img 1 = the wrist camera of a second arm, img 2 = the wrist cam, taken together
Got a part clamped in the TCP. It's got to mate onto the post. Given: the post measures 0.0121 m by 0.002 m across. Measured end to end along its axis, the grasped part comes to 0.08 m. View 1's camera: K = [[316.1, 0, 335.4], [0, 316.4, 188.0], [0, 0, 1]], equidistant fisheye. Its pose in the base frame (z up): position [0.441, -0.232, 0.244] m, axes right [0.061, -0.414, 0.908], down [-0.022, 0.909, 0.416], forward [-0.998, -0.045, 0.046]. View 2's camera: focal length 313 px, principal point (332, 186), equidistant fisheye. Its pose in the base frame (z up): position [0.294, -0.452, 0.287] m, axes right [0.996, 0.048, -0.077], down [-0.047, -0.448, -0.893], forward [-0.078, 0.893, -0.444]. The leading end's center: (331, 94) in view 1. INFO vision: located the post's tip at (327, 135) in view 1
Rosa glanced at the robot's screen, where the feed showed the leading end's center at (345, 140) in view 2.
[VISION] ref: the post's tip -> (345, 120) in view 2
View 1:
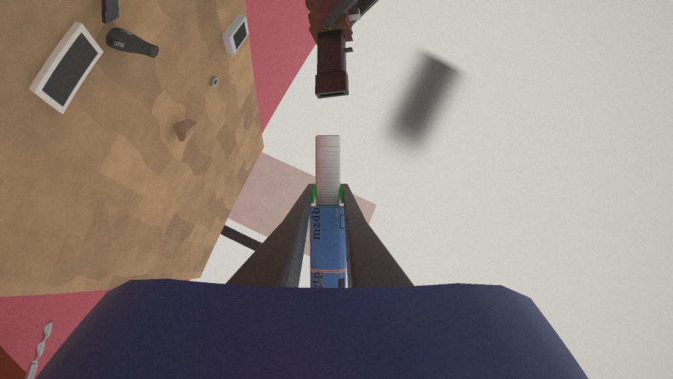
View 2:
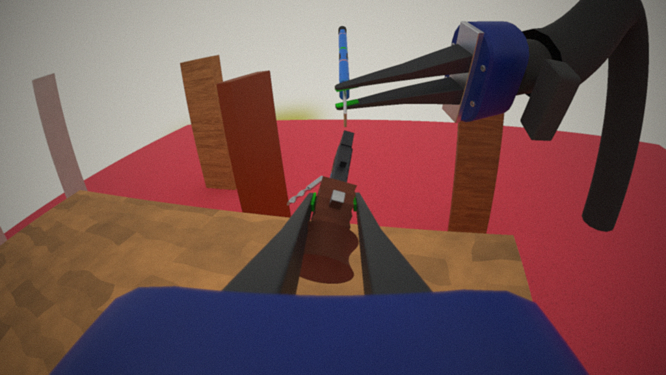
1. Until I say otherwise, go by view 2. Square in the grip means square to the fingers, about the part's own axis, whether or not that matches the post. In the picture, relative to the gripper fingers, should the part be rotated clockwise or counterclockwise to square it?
It should be rotated counterclockwise.

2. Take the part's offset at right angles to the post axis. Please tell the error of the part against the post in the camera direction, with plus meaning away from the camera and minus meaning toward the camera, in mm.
-1.9 mm

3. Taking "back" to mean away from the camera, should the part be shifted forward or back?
back

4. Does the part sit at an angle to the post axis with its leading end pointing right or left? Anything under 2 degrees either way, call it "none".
Right

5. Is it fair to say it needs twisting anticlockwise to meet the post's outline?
Yes

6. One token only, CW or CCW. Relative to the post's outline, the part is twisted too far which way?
CW

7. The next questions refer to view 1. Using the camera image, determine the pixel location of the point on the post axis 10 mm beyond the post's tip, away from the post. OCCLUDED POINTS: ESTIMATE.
(328, 115)

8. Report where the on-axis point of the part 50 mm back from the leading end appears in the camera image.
(331, 19)

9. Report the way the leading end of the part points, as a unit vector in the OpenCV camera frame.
[0.01, 0.98, -0.18]

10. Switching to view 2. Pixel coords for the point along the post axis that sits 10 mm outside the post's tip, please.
(345, 131)

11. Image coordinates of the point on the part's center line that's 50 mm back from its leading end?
(331, 213)

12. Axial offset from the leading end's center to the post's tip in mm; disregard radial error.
21.0 mm

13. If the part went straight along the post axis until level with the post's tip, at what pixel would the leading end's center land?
(345, 118)

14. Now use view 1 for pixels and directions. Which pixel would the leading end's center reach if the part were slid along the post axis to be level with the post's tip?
(331, 135)
